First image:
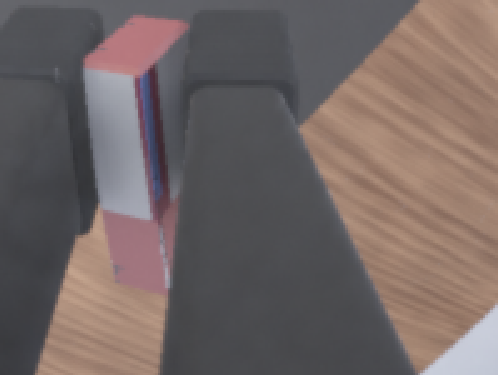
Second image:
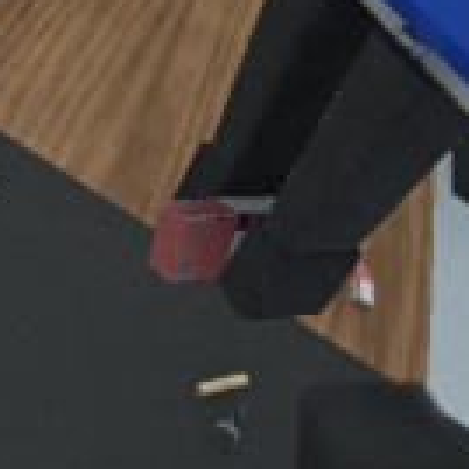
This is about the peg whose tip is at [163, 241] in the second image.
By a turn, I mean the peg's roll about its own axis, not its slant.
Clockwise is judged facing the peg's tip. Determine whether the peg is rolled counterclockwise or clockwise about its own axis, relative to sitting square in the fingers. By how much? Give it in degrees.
Counterclockwise, 18°

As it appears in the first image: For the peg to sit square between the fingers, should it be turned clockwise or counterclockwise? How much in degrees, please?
Counterclockwise, 18°

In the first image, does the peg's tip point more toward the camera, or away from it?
Away

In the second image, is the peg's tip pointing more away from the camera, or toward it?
Toward
